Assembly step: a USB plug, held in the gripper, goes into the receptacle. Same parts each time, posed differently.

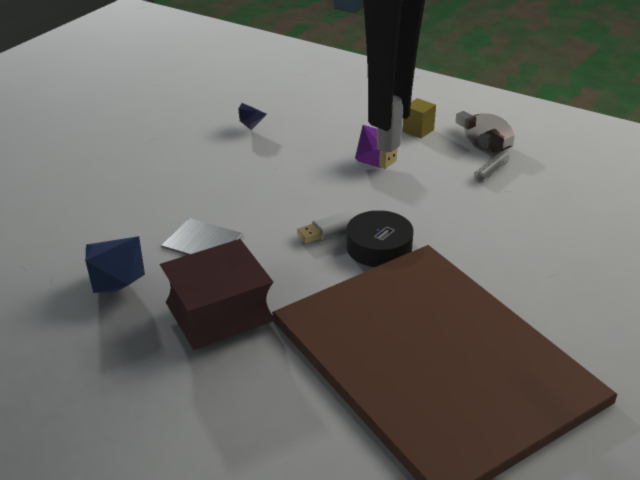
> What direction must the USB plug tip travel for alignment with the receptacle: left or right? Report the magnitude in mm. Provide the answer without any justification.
0.0 mm
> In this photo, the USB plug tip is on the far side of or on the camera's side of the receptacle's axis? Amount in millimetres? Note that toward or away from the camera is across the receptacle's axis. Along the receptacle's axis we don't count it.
0.0 mm
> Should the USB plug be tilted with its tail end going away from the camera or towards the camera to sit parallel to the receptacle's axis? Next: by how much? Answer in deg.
0 degrees
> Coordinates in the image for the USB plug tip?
[388, 164]
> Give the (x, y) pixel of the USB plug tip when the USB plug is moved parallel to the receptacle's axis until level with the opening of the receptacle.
[384, 233]

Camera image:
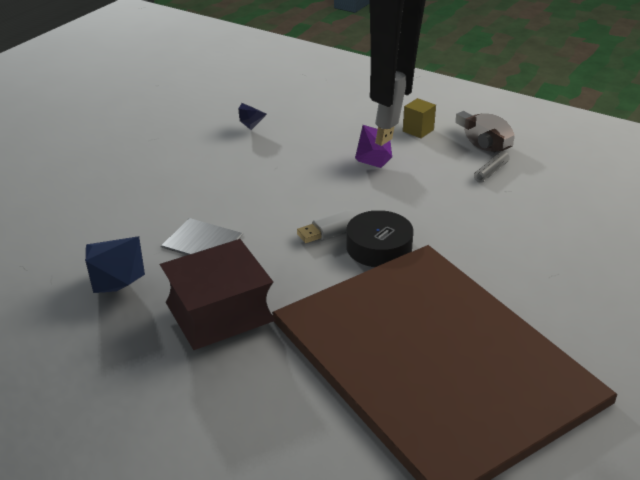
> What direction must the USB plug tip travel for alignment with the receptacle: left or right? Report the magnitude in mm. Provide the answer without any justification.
right, 3.2 mm
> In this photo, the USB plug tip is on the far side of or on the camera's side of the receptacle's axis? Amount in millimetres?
far side, 2.2 mm
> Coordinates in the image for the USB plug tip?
[383, 141]
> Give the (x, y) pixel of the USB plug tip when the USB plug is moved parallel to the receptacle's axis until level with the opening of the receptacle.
[379, 231]
